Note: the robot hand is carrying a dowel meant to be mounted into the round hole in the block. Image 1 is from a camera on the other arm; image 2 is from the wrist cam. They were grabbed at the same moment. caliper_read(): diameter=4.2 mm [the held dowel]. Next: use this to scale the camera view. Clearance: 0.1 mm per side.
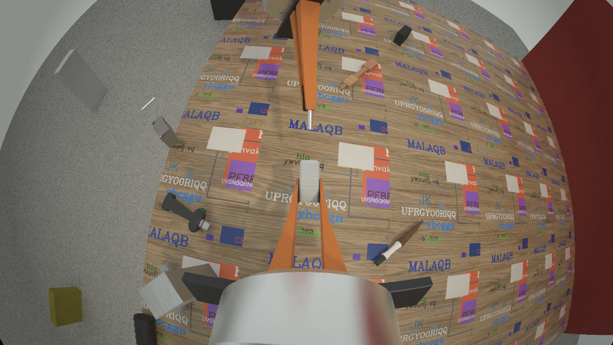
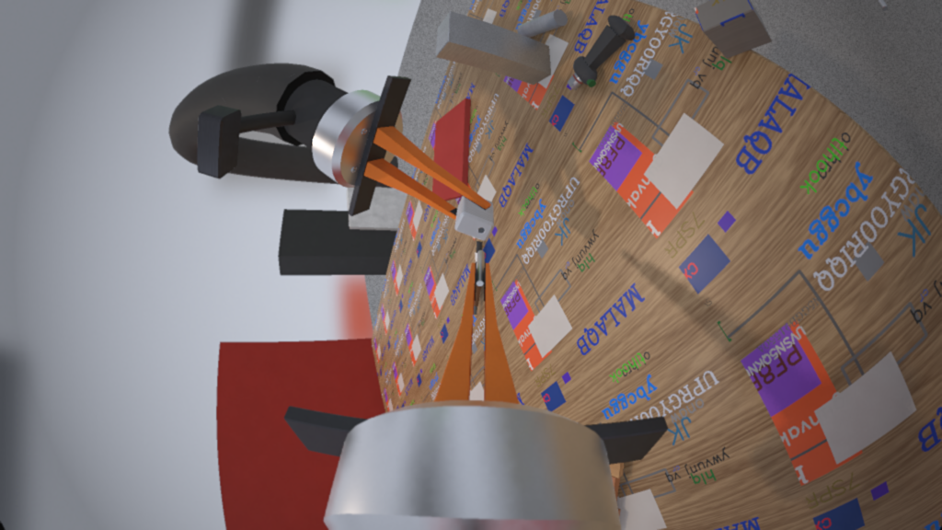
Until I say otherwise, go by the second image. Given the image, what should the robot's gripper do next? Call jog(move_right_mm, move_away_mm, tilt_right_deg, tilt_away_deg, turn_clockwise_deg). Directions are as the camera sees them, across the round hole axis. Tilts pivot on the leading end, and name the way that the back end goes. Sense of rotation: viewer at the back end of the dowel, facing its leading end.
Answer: jog(0.0, 0.0, 0, 0, 0)
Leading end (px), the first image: (309, 129)
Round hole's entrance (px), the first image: (309, 160)
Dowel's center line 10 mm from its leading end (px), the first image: (310, 118)
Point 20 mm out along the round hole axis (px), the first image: (309, 136)
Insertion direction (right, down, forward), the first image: [-0.02, 1.00, 0.07]
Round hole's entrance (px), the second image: (481, 230)
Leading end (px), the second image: (480, 252)
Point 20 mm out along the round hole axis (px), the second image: (481, 247)
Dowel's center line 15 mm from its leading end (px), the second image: (480, 267)
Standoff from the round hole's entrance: 26 mm
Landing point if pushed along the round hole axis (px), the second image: (481, 230)
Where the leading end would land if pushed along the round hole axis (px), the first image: (309, 160)
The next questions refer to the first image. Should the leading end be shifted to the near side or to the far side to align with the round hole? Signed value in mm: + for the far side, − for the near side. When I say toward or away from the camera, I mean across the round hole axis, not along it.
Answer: 0
